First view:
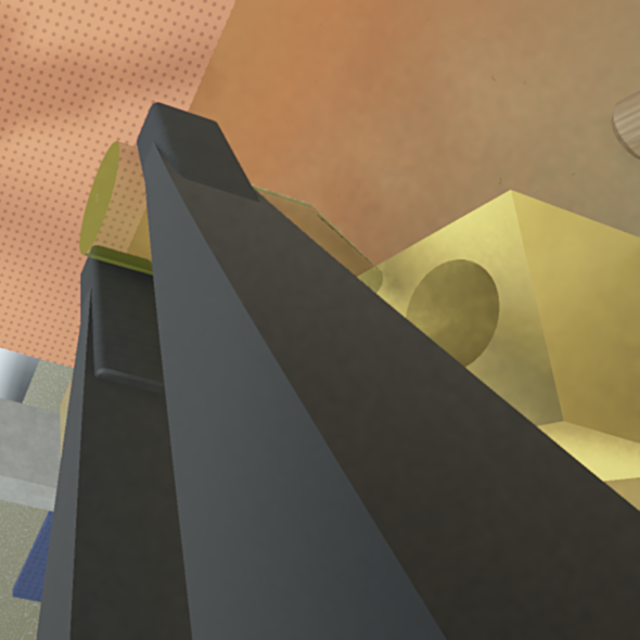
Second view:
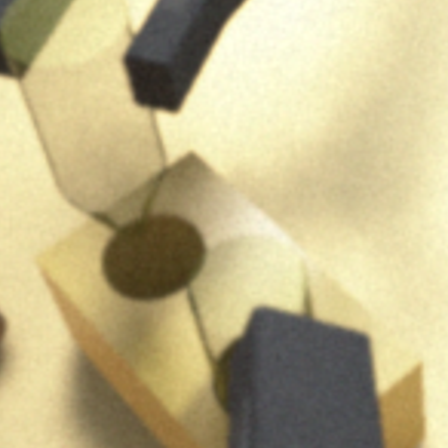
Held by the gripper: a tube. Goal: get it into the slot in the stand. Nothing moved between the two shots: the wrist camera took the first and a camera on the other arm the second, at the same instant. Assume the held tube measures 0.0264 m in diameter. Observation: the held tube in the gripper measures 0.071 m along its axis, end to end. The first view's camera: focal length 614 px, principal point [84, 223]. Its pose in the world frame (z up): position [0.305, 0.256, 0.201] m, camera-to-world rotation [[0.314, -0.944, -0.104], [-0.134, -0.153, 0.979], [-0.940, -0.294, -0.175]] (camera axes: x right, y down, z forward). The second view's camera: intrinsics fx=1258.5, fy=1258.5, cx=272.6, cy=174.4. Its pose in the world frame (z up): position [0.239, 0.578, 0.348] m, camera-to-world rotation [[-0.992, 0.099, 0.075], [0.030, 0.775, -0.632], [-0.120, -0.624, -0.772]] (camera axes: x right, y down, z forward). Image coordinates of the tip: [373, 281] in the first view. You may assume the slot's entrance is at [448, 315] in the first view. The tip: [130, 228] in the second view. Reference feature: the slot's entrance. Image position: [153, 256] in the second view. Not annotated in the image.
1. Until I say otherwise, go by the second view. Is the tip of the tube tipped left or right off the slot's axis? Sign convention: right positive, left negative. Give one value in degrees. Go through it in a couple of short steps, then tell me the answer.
Tip at [130, 228]
50 mm back along its center line: [86, 90]
If it were straight, that would be at [82, 91]
The difference has a component of 3.6 px right
At about 4.66 px/mm, that's 3.6 / 4.66 = 0.8 mm
Its tail end leans asin(0.8 / 50) = 1° that way, so its tip points left
Answer: -1
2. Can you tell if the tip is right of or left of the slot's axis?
Left
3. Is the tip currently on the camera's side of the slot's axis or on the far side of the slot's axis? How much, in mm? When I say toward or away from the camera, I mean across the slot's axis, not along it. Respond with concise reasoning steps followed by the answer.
The second view: tip at [130, 228], slot at [153, 256]
The first view: tip at [373, 281], slot at [448, 315]
Let g be the gap along the axis, d the offset away from the second view's camera, and s the offset to the right in the second view
s ≈ -3.1 mm
In the second view it looks 8.3 mm out along the axis: 0.61 g + 0.8 d + 0.01 s = 8.3
In the first view it looks 17.0 mm out along the axis: 0.75 g - 0.64 d - 0.15 s = 17.0
Solving: g = 18.7 mm, d = -3.9 mm
Answer: 3.9 mm to the camera's side
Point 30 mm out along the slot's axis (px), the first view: [340, 280]
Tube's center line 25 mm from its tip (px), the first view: [282, 253]
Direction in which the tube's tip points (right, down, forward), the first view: [0.94, 0.28, 0.17]
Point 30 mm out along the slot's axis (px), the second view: [129, 184]
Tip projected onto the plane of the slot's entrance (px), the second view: [145, 271]
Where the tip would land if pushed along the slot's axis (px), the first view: [438, 302]
